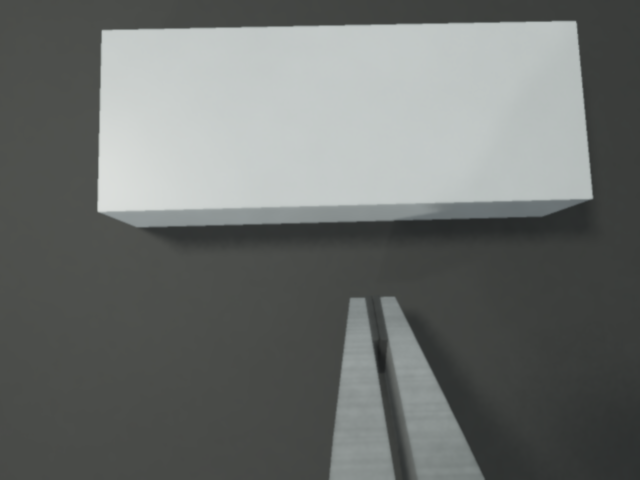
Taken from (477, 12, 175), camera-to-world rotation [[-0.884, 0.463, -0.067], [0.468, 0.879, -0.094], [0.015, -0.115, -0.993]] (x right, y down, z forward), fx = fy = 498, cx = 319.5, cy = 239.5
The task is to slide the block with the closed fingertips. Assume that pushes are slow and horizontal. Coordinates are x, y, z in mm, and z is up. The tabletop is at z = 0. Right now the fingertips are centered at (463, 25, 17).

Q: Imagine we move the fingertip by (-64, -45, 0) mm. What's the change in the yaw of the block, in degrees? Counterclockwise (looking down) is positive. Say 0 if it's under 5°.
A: 28
